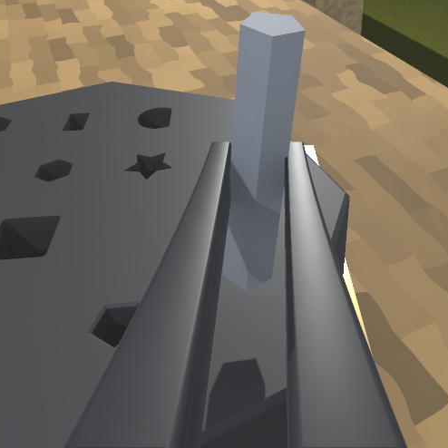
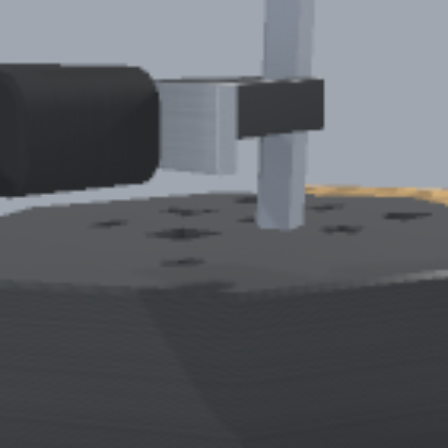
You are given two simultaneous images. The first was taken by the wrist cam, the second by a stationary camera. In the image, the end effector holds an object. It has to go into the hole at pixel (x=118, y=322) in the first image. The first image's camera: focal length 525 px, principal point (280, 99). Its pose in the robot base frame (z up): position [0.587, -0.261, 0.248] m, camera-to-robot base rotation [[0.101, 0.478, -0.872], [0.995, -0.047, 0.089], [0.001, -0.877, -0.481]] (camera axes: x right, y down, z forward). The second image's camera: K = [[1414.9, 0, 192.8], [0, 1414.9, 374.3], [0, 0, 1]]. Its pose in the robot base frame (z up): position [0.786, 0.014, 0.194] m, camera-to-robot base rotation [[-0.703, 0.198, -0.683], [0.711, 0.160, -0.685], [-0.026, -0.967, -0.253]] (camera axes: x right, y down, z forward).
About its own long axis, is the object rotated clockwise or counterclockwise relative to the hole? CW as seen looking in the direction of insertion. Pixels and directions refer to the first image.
clockwise
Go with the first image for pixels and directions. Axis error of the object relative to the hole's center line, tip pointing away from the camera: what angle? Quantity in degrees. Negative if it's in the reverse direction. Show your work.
Tip at (247, 270)
50 mm back along its center line: (262, 126)
If it were straight, that would be at (241, 123)
The difference has a component of 4.7 px closer to the camera
At about 2.24 px/mm, that's 4.7 / 2.24 = 2.1 mm
Its rear end leans asin(2.1 / 50) = 2° that way, so its tip points farther from the camera
Final answer: 2
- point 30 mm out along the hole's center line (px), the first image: (101, 246)
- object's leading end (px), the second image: (278, 224)
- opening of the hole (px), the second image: (181, 261)
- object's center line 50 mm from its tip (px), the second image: (286, 50)
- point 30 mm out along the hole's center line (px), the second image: (178, 165)
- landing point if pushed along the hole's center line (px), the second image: (278, 274)
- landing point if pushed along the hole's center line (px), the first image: (249, 306)
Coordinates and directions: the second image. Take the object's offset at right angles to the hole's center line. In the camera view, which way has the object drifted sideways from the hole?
To the right
